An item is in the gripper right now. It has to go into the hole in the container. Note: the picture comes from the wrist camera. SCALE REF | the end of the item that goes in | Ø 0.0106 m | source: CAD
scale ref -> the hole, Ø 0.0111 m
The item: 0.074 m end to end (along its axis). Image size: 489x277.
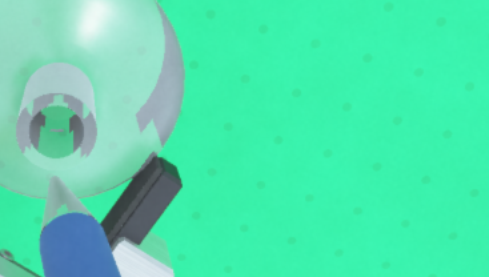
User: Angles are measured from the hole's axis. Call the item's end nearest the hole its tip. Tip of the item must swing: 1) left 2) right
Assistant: 2
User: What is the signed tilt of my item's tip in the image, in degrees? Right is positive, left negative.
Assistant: -7°
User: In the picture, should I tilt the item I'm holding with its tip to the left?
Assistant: No
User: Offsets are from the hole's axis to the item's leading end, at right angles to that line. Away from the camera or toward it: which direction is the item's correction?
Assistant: Toward the camera.
